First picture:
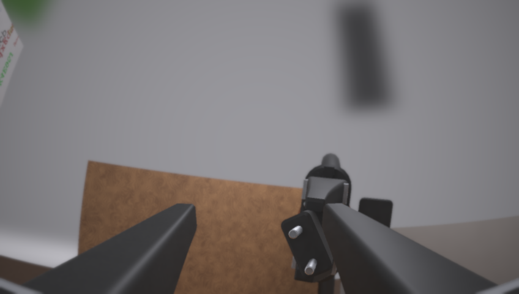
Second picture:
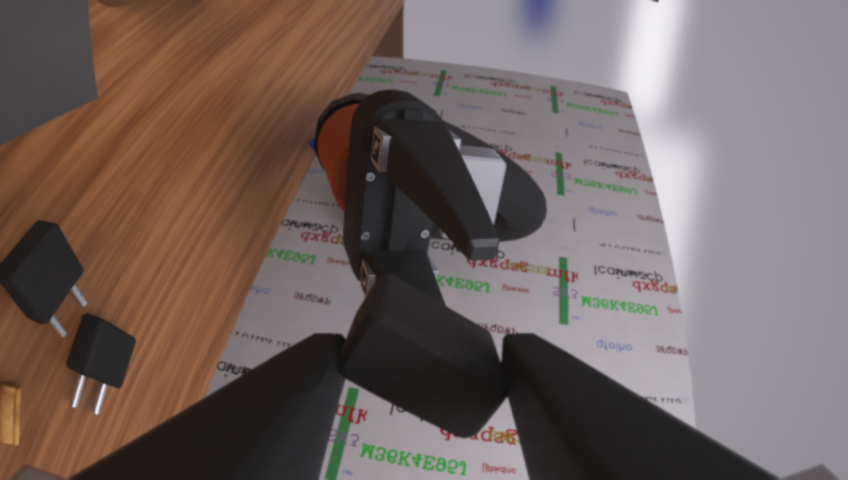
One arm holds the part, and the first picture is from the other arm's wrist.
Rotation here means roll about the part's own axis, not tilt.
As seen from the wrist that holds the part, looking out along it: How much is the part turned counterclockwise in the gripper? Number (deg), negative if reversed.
-31.8
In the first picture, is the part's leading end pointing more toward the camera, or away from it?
Toward
